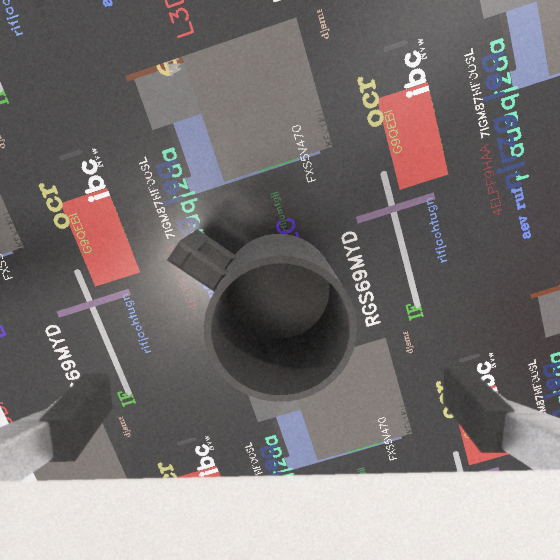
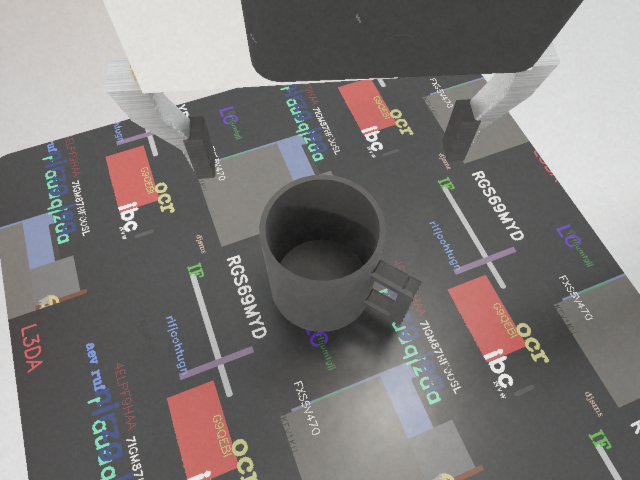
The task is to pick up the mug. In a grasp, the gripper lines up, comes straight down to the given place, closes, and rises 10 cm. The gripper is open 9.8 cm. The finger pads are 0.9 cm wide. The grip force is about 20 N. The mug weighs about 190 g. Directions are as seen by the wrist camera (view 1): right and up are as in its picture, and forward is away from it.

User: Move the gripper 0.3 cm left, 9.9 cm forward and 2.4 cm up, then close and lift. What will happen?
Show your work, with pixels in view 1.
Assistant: Open fingertips: [178, 297] and [368, 294]
Their height above the table: 6.7 cm
Way in: clear.
The fingers overlap it by 1.9 cm from their tips.
Width at the pads: 7.0 cm
Once gripped, the pads press on it about 5° from head-on.
Weight: about 190 g
Center of mass: [270, 298], 1.1 cm horizontally from the middle of where it's gripped
The pads can hold that.
Answer: It's held firmly, and lifts cleanly.
